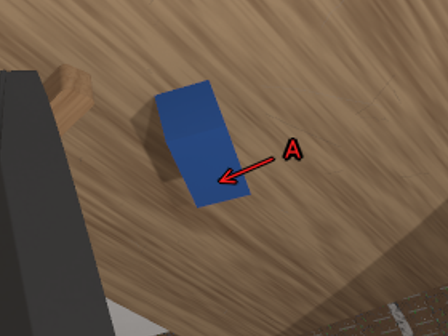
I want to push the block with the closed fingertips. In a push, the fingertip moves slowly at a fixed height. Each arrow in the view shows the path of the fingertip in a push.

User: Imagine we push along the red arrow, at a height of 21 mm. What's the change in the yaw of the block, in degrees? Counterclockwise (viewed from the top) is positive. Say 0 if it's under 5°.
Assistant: -33

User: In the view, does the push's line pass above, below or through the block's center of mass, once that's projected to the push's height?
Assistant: Below it

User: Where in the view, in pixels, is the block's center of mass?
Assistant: [202, 145]

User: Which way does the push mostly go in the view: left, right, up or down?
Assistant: left
